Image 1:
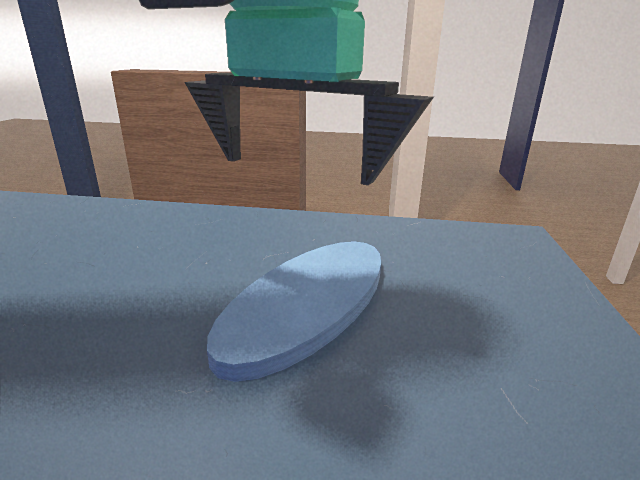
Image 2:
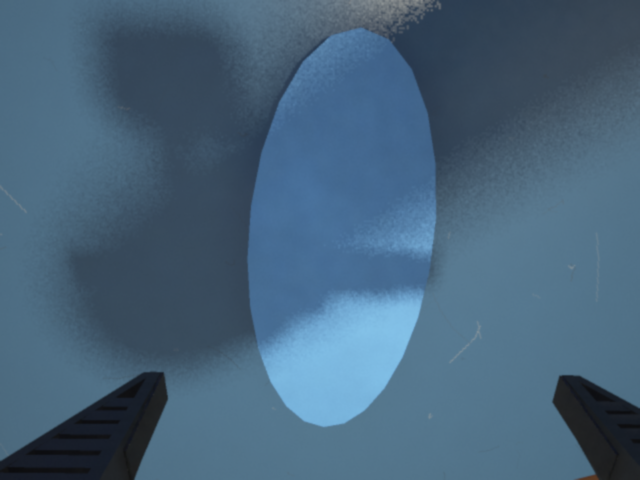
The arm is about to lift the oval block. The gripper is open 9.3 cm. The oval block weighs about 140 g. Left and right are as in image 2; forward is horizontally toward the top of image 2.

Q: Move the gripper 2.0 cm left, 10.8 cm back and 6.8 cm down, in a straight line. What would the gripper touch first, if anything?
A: Nothing
